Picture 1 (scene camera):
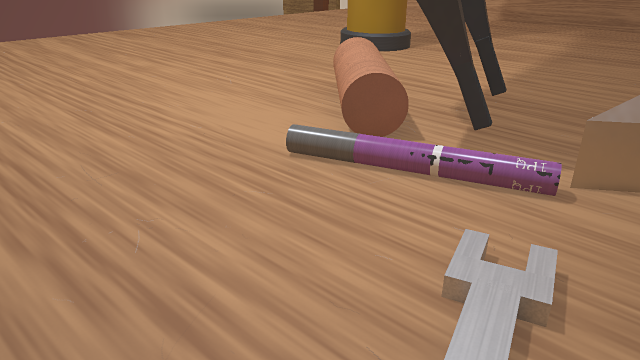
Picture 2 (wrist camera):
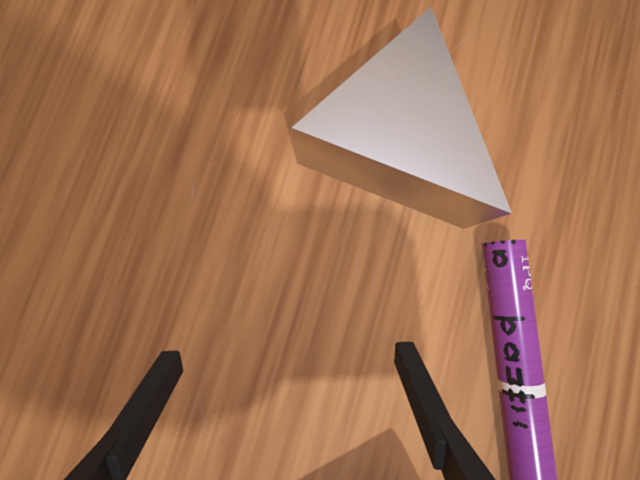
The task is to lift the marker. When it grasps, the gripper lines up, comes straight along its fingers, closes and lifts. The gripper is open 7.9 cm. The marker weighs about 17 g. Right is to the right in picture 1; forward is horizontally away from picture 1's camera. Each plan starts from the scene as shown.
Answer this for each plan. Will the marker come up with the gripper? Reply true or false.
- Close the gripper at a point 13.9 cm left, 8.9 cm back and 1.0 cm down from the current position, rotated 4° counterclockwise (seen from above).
false
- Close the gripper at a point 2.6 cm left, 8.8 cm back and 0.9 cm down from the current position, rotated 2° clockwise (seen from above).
true
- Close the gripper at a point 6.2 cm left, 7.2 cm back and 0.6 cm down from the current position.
true
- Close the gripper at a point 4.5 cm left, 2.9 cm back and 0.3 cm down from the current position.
false
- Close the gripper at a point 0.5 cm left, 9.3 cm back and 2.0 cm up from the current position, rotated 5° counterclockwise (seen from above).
false
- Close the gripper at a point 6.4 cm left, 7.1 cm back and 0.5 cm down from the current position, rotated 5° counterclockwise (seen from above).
true
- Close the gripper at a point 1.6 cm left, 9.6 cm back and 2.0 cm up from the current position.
false
